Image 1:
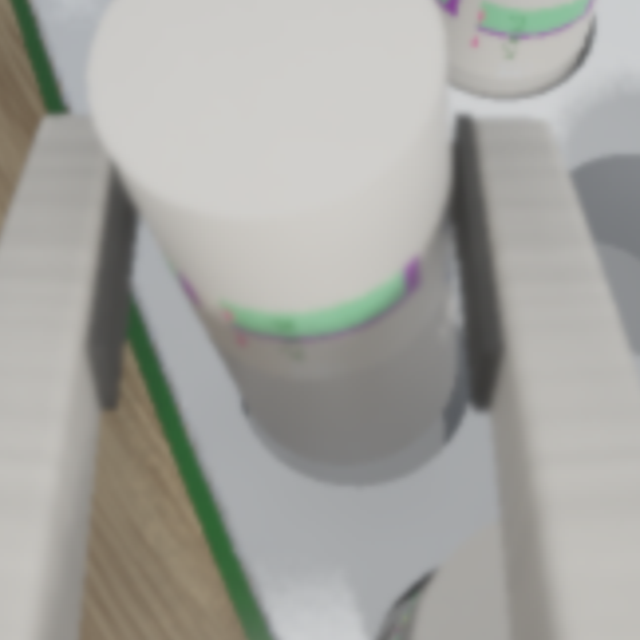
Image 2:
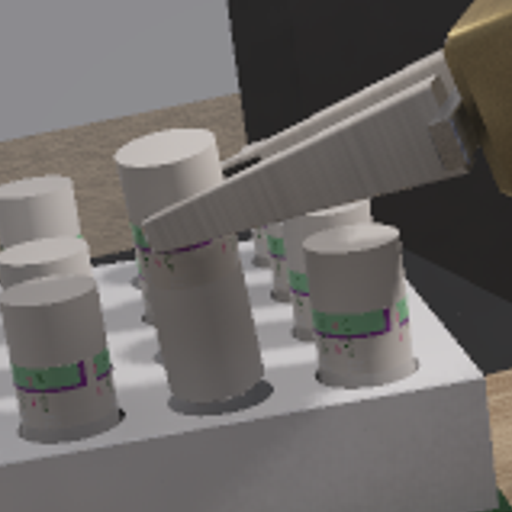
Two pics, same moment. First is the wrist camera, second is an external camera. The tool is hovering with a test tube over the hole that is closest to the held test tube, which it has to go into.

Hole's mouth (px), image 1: [354, 373]
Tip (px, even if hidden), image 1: [347, 363]
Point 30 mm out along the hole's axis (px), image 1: [368, 286]
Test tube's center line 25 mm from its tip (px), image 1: [325, 284]
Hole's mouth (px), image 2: [220, 396]
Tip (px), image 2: [217, 382]
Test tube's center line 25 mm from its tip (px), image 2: [198, 298]
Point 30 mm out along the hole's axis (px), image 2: [204, 289]
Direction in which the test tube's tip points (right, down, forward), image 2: [0.18, 0.89, 0.42]
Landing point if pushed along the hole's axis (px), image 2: [220, 397]
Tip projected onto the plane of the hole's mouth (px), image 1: [346, 374]
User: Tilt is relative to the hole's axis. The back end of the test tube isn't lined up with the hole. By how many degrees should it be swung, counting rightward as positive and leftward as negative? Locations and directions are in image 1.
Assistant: +7°
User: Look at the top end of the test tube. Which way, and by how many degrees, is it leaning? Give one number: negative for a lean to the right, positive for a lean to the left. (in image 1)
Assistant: +7°
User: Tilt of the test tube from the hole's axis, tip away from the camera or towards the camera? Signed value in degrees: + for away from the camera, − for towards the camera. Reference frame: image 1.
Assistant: 0
